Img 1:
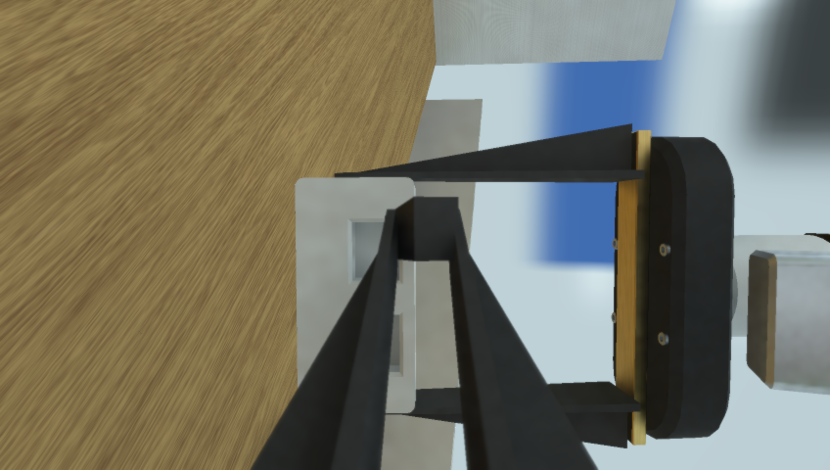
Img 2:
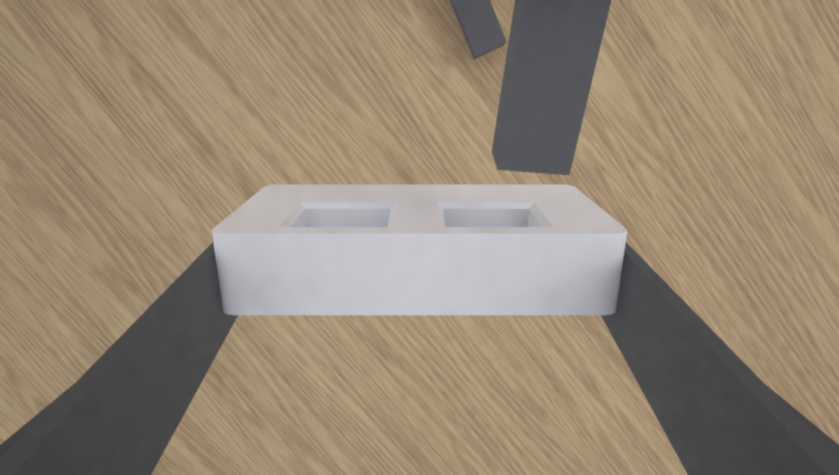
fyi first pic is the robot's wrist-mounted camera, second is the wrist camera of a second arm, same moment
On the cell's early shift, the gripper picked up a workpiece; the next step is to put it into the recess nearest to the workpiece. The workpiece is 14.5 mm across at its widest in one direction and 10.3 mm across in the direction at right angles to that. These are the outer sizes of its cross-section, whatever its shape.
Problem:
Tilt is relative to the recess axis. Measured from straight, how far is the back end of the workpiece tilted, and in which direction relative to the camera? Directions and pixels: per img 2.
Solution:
10°, toward the camera

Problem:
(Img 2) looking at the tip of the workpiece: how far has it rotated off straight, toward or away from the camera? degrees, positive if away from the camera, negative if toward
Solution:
+10°

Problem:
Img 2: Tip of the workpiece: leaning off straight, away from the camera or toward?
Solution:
Away

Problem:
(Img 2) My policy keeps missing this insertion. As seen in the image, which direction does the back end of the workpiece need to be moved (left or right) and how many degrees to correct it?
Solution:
Left, 6 degrees

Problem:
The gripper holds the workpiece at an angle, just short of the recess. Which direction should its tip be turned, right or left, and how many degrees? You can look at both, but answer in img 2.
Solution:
Right, 6 degrees

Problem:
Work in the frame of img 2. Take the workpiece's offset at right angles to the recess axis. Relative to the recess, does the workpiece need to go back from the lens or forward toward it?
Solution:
Back from the lens, 8.5 mm.

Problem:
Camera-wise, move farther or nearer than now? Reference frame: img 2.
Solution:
Farther

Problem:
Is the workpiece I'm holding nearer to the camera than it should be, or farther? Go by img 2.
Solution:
It's nearer than it should be.

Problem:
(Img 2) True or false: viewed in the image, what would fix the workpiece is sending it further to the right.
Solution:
False
